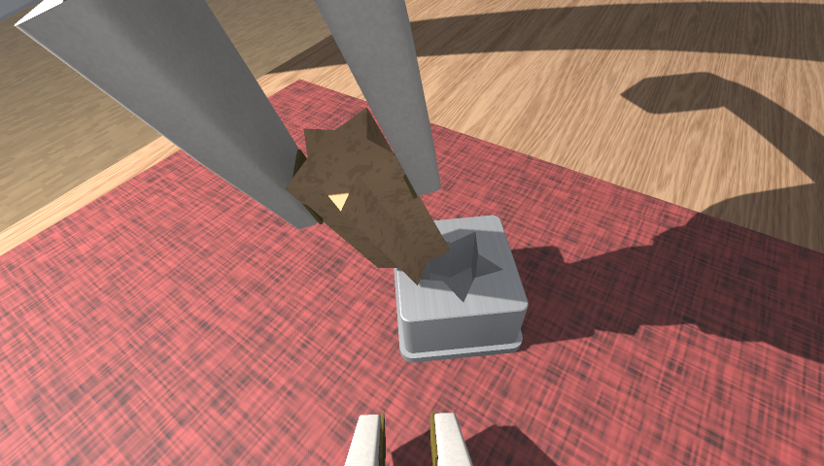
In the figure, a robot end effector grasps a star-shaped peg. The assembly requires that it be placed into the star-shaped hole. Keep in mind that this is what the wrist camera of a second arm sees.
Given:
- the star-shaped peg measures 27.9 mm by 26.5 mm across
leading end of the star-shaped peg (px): (412, 248)
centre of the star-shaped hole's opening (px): (455, 262)
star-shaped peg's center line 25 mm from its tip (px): (389, 220)
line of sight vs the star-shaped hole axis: 38 degrees
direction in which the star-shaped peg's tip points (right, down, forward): [0.30, 0.37, 0.88]
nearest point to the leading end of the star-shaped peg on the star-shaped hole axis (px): (455, 253)
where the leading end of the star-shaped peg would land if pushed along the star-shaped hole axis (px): (412, 257)
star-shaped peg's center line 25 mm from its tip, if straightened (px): (408, 198)

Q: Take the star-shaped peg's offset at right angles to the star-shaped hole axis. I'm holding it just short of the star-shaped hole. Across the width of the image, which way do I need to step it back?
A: To the right.

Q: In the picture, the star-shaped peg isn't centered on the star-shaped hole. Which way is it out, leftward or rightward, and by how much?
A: Leftward, 15.9 mm

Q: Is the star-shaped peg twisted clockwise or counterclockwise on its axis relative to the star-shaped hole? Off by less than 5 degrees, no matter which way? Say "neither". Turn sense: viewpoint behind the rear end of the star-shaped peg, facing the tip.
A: neither

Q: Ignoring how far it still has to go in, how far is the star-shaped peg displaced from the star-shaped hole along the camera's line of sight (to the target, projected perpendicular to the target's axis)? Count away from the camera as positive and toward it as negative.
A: +2.5 mm

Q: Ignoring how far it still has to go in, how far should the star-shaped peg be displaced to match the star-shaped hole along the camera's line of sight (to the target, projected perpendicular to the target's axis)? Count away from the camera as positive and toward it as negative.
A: -2.5 mm

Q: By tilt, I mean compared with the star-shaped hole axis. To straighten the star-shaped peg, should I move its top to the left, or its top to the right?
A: Top to the right

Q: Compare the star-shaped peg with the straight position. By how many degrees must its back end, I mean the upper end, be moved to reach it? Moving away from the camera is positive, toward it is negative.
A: +18°

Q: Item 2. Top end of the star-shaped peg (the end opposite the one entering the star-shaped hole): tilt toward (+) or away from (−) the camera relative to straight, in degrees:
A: 18°
